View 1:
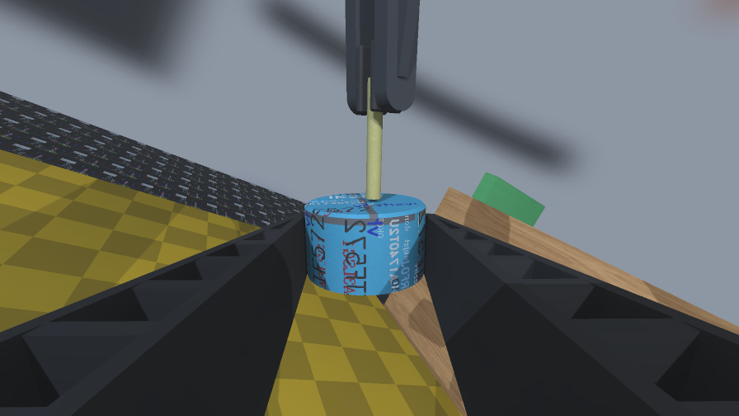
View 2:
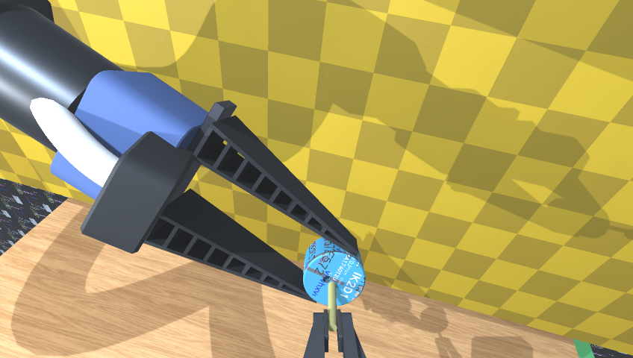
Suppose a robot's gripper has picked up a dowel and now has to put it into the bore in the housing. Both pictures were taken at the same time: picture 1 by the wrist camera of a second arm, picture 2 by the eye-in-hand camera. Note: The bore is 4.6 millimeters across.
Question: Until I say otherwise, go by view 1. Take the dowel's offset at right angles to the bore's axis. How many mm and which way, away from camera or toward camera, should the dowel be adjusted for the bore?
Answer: 3.9 mm toward the camera.

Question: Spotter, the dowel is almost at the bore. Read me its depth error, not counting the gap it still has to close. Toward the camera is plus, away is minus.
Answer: -3.9 mm

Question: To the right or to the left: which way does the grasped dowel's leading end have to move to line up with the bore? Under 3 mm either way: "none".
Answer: none

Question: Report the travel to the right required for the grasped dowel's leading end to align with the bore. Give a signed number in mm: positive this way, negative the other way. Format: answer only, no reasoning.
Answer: -0.6

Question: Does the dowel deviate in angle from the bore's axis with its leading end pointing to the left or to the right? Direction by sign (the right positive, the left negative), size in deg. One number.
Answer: -1
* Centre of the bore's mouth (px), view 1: (371, 204)
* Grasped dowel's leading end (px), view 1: (373, 197)
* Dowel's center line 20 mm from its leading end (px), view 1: (374, 127)
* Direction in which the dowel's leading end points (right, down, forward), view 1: [-0.02, 0.97, 0.23]
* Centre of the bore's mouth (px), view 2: (327, 279)
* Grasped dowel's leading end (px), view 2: (332, 285)
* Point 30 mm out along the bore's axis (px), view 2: (329, 316)
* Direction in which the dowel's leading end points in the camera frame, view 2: [0.04, -0.30, 0.95]
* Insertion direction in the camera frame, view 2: [0.00, -0.30, 0.95]
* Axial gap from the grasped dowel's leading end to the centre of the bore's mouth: 1.1 mm
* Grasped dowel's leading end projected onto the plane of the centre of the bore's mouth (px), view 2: (331, 283)
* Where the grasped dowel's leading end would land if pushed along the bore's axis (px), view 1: (373, 201)
